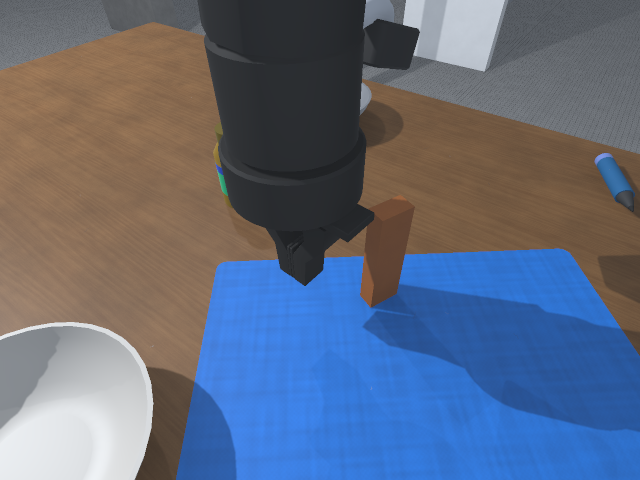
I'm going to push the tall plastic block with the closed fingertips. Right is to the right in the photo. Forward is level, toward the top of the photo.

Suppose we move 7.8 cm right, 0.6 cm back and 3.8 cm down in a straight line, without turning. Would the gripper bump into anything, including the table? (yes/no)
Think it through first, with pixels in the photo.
Path of the gripper's tip: (301, 269) to (408, 307)
Height above the table: 5.1 cm to 1.3 cm
After 5.2 cm, a finger hits the tall plastic block at (373, 284).
Answer: yes
